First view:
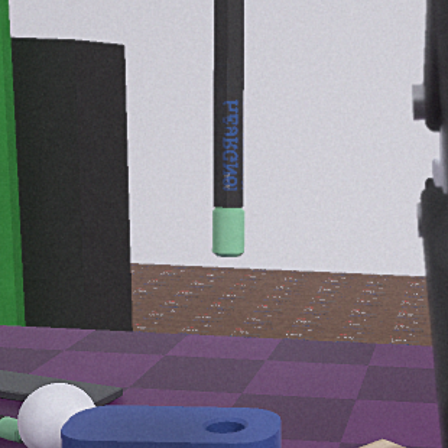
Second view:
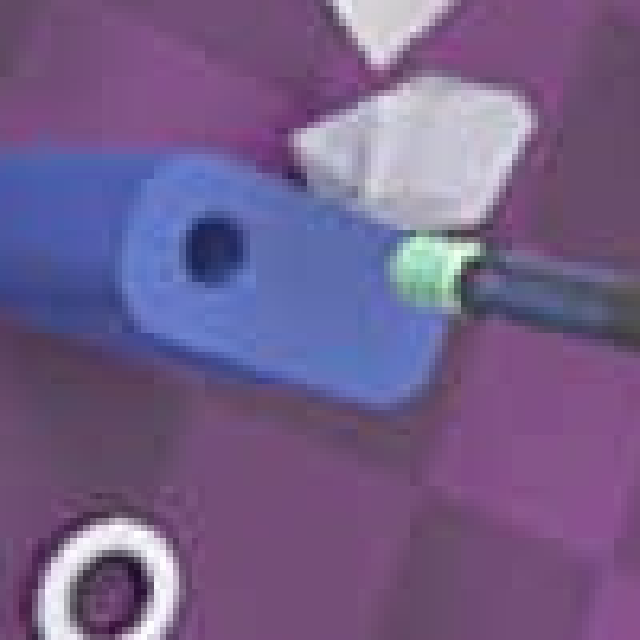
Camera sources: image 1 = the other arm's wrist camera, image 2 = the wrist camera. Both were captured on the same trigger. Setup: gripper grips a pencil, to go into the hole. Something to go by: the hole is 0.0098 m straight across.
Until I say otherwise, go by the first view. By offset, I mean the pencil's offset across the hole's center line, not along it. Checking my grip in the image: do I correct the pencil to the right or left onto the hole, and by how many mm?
Left, 1 mm

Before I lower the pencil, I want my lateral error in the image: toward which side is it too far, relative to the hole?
The right.

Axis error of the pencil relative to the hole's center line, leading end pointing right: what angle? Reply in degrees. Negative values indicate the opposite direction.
-0.5

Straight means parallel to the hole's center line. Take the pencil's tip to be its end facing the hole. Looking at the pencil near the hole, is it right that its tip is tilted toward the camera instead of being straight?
Yes

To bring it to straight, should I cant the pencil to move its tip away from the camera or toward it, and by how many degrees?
Tip away from the camera, 3.9°
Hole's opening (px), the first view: (225, 425)
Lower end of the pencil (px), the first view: (228, 255)
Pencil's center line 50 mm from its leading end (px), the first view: (228, 48)
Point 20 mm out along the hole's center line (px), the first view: (224, 349)
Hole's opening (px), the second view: (219, 252)
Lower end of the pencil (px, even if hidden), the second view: (414, 269)
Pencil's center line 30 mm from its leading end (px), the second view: (579, 302)
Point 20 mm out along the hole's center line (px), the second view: (305, 259)
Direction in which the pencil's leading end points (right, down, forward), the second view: [-0.72, -0.10, 0.69]
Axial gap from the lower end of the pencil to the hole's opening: 44 mm
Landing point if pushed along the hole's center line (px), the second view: (213, 251)
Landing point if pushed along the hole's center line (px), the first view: (229, 424)
